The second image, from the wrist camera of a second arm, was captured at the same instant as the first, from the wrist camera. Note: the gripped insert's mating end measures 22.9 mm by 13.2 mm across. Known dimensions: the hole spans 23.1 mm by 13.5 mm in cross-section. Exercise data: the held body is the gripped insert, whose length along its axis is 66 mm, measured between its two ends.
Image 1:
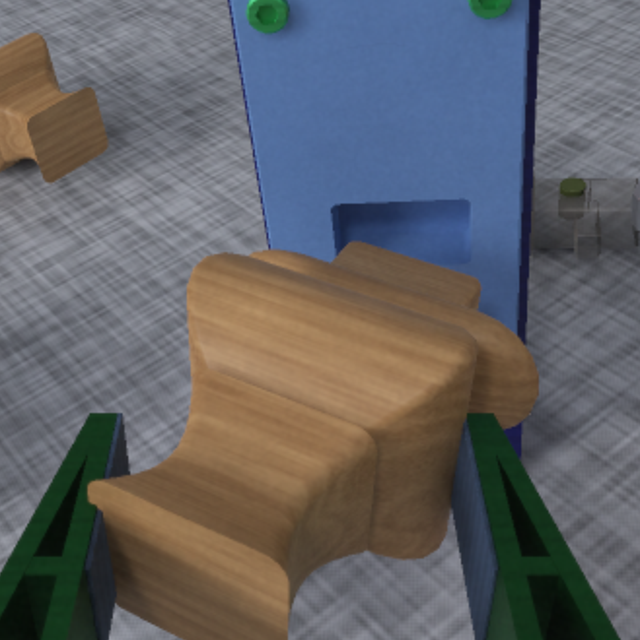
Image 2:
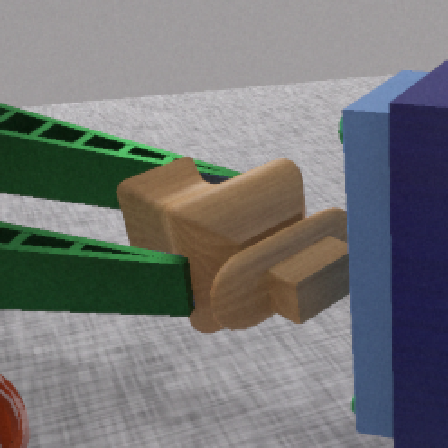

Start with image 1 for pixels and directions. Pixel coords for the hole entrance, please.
[401, 234]

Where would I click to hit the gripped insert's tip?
[412, 290]

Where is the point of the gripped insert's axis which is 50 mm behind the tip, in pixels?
[255, 495]

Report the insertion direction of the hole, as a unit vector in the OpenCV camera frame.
[0.10, -0.66, 0.74]

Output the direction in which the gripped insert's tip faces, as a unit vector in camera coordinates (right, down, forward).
[0.48, -0.55, 0.69]

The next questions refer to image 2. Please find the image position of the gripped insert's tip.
[328, 286]

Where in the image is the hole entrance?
[376, 281]

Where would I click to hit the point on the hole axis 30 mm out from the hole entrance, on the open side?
[266, 267]

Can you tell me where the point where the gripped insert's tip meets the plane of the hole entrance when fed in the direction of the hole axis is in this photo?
[374, 292]

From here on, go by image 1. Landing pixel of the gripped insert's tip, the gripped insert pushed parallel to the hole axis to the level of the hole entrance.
[412, 244]

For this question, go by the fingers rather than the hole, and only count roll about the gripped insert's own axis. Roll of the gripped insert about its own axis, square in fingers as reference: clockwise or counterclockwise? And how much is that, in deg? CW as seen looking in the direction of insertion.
clockwise, 1 degree

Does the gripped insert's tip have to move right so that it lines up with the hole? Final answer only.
no

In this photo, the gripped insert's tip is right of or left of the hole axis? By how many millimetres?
right, 2 mm

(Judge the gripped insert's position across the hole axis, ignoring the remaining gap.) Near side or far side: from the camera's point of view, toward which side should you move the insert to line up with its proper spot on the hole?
Near side

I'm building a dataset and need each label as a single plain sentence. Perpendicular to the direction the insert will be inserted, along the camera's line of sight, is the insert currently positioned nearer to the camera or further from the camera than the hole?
It is positioned further from the camera.

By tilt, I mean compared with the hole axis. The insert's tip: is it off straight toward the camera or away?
Away, by 4°.

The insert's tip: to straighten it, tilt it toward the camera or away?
Toward, by 4°.

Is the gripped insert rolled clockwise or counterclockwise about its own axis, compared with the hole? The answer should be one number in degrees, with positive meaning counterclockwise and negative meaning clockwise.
-7

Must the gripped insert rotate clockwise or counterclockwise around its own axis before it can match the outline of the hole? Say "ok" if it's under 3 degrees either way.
counterclockwise

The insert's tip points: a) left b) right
b

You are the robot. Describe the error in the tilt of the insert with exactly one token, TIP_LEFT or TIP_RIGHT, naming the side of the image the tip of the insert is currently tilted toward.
TIP_RIGHT
